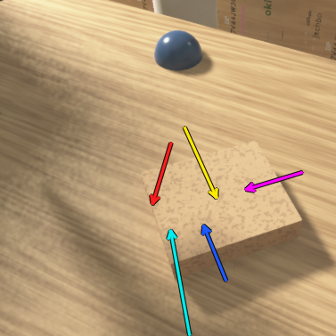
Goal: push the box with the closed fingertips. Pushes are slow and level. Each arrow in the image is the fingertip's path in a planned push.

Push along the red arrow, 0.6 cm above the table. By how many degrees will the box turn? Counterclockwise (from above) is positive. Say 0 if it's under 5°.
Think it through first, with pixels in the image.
The push goes from (170, 143) to (152, 203).
In the image, it goes mostly down.
The center of mass is at (218, 204).
The push's line passes left of the center of mass.
Pushing down, left of the center of mass, turns it counterclockwise.
Answer: 20
